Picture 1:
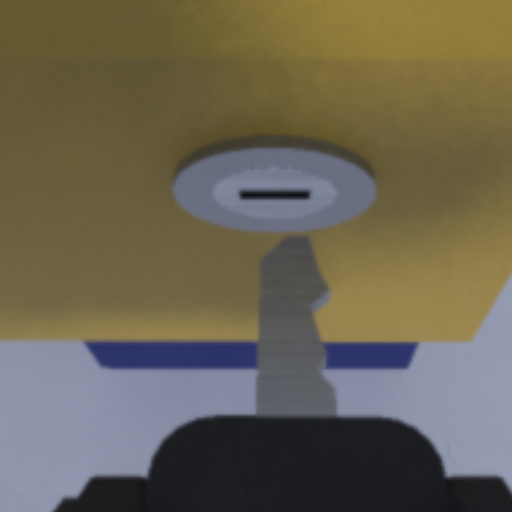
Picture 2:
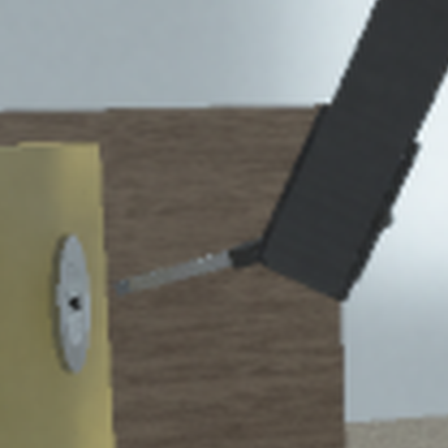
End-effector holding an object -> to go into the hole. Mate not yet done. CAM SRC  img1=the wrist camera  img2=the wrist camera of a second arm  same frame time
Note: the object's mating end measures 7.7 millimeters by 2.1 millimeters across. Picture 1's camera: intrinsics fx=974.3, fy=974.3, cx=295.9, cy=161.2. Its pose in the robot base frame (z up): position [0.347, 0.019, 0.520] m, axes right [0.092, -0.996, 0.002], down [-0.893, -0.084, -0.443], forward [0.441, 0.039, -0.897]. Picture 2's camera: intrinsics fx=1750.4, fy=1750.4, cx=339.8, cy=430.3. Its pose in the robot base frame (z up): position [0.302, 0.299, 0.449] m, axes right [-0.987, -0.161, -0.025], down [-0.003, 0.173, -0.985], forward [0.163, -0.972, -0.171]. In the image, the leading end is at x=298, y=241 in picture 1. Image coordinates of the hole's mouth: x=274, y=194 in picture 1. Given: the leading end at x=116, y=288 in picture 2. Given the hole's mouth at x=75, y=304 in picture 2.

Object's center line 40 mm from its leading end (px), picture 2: x=351, y=225
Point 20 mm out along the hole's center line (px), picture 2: x=196, y=301
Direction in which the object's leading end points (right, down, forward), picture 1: [0.00, -0.76, 0.64]
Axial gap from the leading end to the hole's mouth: 6.5 mm
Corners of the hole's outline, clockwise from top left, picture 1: x=238, y=189, x=310, y=189, x=310, y=198, x=239, y=198

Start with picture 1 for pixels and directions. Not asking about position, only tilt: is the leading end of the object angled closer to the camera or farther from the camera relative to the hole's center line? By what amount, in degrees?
Farther, 14°

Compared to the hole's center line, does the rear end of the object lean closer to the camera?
Yes
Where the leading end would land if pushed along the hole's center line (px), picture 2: x=77, y=289
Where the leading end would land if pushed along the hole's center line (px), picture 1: x=297, y=186
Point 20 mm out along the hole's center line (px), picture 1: x=272, y=373
